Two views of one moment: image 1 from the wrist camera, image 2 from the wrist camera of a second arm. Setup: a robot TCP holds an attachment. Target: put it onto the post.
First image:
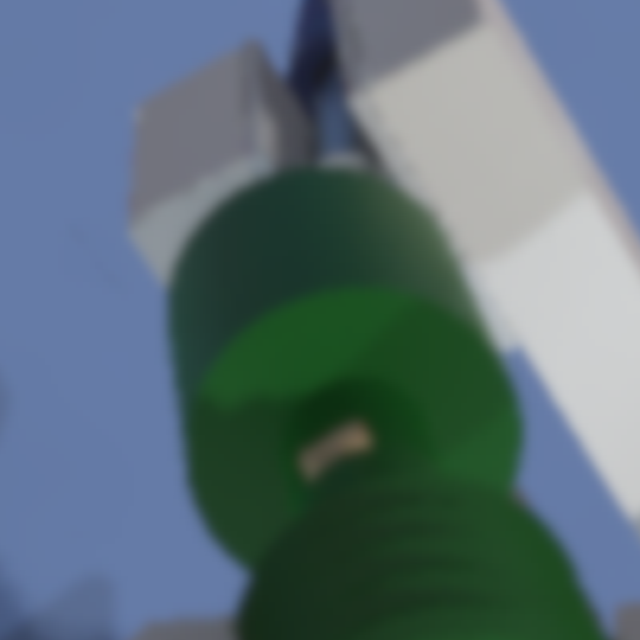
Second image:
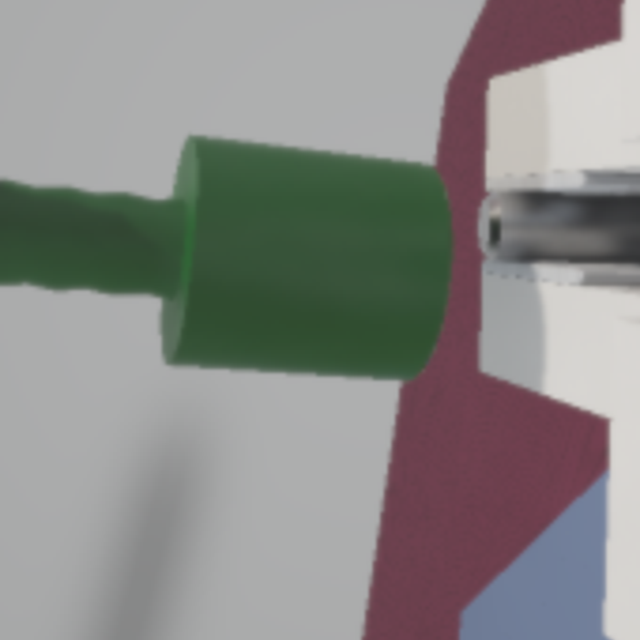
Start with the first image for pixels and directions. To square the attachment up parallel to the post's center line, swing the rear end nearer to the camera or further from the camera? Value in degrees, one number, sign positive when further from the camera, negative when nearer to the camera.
-5
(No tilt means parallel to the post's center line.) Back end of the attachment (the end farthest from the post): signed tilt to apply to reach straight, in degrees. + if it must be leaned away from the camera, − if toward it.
-5°
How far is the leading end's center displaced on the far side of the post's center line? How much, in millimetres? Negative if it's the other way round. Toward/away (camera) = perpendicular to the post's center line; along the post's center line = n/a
5
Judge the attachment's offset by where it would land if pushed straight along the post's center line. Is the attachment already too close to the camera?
No
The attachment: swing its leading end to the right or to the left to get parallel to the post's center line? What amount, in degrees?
right, 8°
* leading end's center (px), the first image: (315,305)
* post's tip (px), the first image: (348,202)
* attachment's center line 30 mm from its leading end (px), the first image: (383,542)
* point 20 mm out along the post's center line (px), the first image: (342,296)
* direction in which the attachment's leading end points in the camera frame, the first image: [-0.13, -0.26, 0.96]
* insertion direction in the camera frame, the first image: [0.01, -0.17, 0.99]
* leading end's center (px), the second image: (416,271)
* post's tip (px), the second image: (484,225)
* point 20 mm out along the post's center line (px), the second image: (248,217)
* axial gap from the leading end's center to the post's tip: 6 mm
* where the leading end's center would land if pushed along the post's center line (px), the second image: (490,273)
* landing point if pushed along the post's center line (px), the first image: (318,276)
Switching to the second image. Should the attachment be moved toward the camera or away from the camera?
away from the camera
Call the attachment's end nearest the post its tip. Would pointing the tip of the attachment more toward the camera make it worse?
No
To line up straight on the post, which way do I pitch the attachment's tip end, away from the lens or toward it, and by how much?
Toward the lens, 9°
